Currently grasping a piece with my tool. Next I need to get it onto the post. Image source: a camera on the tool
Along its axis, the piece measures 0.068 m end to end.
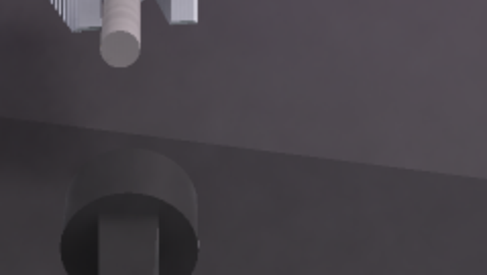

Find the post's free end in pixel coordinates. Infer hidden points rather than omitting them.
(120, 49)
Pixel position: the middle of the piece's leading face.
(131, 201)
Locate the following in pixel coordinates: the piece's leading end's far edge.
(130, 255)
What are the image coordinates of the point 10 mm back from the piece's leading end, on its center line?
(128, 256)
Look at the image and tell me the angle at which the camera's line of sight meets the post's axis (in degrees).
25°
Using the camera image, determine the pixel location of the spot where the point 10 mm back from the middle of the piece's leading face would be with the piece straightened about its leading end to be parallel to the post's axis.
(130, 248)
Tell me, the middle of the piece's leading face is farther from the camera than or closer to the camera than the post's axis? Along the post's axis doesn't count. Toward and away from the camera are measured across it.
farther
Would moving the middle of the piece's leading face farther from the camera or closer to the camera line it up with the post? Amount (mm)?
closer, 7.2 mm
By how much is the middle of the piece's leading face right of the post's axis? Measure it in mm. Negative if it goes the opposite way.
2.0
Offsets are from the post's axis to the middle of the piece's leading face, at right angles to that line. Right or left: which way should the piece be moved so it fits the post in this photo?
left
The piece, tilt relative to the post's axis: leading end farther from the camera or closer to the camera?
closer
